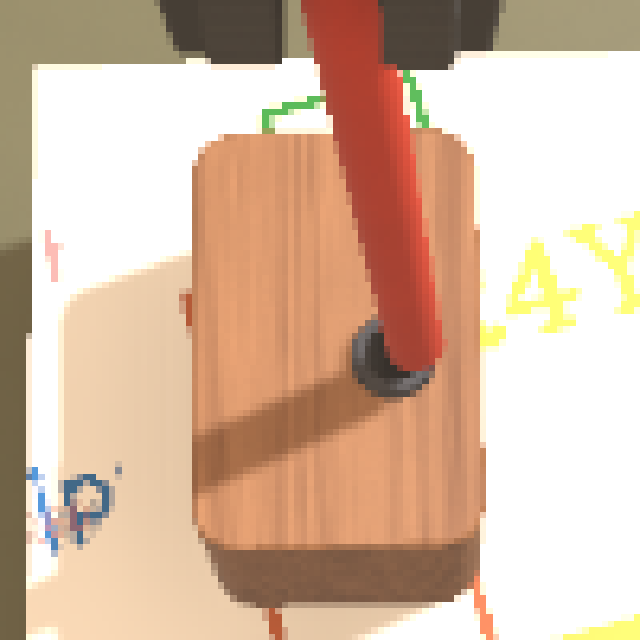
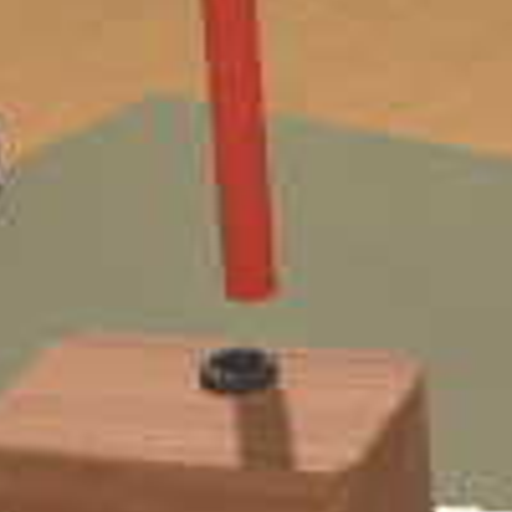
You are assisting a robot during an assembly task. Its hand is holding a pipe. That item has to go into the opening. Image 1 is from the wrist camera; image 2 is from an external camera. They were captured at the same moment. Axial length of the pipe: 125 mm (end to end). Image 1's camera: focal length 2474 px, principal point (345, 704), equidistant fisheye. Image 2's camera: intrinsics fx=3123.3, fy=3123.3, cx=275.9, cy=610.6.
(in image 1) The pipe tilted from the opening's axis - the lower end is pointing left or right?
Right
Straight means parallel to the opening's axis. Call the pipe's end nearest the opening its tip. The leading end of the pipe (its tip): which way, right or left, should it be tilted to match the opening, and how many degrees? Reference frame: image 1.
Left, 3°
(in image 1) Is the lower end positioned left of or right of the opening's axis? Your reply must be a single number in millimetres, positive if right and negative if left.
2.5
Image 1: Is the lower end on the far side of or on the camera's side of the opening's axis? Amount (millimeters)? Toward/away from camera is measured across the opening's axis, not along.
Camera's side, 1.8 mm
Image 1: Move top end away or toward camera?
away
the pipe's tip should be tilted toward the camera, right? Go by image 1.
yes
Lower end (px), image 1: (414, 344)
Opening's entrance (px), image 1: (393, 352)
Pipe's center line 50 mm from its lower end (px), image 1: (388, 214)
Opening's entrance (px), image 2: (237, 361)
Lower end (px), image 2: (250, 290)
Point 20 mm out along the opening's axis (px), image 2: (222, 216)
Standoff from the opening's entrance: 8.9 mm
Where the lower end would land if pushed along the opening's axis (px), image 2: (256, 354)
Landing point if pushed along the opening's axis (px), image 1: (415, 366)
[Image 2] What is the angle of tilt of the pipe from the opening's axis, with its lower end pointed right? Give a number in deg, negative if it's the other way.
-1
